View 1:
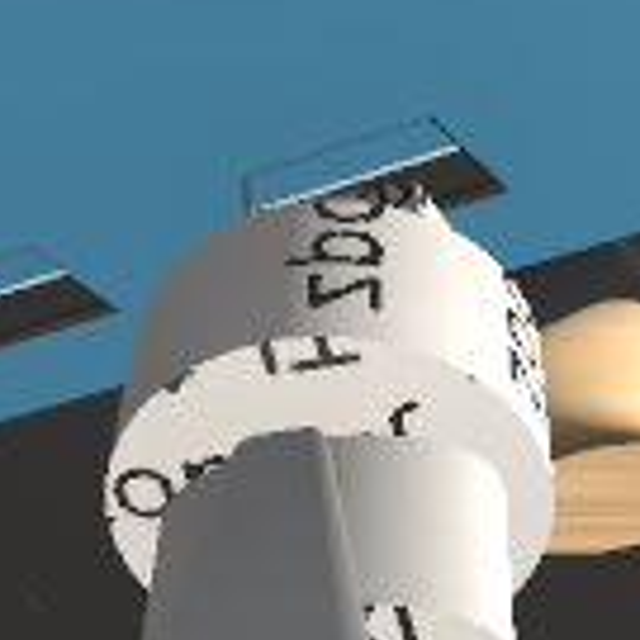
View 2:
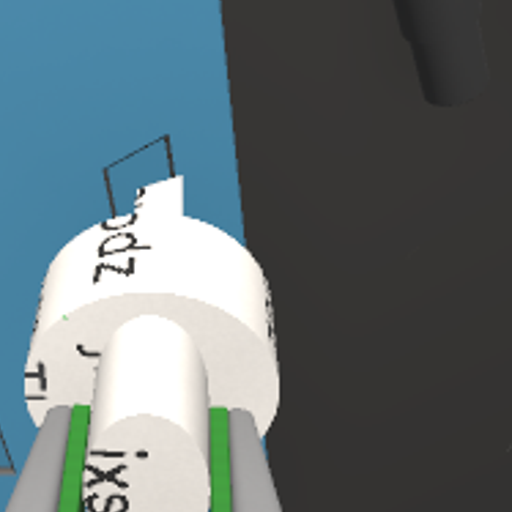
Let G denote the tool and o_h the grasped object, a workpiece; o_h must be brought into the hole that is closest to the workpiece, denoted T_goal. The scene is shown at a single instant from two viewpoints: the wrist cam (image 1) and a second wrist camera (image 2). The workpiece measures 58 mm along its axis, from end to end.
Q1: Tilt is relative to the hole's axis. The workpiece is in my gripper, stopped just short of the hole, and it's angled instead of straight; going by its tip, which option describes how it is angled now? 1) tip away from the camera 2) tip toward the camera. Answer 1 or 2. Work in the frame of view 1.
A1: 1

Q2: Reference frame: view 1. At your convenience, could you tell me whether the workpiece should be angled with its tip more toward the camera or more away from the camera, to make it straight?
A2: Toward

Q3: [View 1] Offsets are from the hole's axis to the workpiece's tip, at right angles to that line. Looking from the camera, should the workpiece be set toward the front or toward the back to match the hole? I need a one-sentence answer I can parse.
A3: It should be set toward the front.

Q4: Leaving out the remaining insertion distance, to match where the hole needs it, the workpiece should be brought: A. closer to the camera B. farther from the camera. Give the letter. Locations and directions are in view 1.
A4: A

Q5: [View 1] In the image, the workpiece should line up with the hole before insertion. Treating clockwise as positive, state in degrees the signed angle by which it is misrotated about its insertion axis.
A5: +8°

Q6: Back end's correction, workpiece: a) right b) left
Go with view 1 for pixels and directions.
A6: a

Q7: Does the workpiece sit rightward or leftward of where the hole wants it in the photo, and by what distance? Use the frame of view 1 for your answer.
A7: Leftward, 1.4 mm

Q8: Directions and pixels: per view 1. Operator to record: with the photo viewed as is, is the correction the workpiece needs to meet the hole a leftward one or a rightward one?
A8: Rightward

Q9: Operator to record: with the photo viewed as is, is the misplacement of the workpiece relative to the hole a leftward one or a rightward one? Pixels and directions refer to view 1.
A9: Leftward
